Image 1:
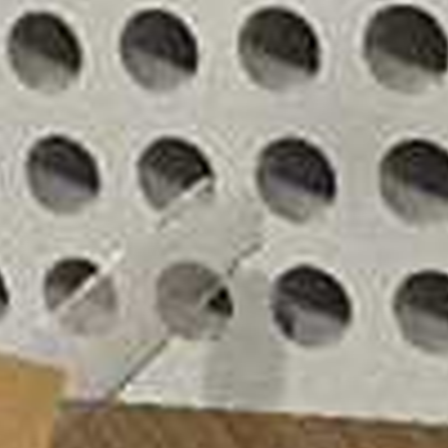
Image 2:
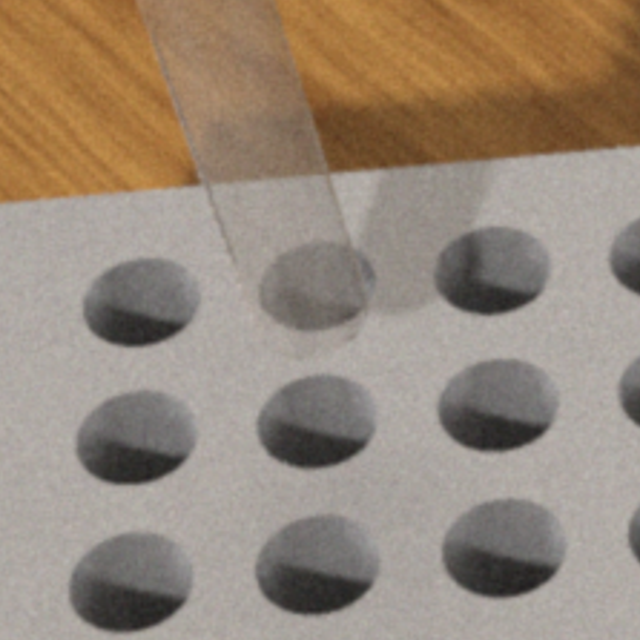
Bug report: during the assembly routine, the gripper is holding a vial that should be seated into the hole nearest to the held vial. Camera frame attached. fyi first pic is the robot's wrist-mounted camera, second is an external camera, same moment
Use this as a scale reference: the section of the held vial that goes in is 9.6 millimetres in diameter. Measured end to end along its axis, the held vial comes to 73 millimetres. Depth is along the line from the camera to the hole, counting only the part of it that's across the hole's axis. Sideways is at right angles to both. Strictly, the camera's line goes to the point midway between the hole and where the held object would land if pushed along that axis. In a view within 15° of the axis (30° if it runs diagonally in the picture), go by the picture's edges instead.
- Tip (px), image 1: (226, 215)
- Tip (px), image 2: (313, 318)
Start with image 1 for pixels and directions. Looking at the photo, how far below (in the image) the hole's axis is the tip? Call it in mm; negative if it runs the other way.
-1.7
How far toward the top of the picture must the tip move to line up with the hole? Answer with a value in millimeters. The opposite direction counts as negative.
-1.7
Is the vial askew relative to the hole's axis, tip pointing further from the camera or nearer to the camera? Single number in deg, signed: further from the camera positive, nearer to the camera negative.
3
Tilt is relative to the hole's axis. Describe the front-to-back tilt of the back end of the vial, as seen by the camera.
Leaning toward the camera
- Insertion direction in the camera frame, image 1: [0.37, -0.21, 0.91]
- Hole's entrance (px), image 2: (317, 421)
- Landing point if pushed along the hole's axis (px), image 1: (280, 173)
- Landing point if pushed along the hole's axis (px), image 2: (338, 427)
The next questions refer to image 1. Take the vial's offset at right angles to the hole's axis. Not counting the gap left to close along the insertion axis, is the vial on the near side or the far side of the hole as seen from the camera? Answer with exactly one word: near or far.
far
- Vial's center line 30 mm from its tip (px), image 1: (107, 331)
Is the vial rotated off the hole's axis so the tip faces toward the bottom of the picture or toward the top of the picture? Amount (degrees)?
Up, 3°
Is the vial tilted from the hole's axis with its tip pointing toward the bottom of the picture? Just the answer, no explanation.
No
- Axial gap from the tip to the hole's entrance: 13.9 mm
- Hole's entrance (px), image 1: (295, 180)
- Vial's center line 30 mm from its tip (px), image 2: (223, 50)
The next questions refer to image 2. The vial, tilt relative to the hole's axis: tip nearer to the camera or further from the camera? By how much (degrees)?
Nearer, 2°
